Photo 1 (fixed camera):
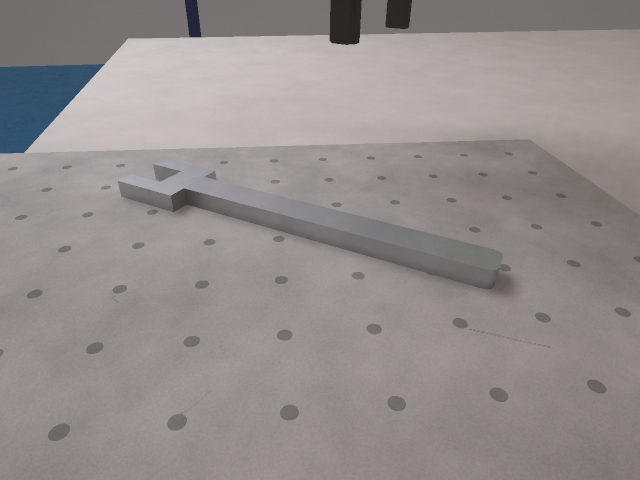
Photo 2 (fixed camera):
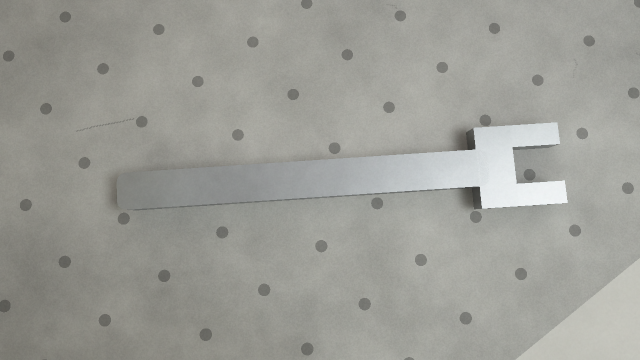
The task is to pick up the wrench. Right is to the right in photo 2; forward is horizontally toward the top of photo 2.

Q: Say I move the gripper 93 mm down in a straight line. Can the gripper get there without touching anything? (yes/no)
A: no
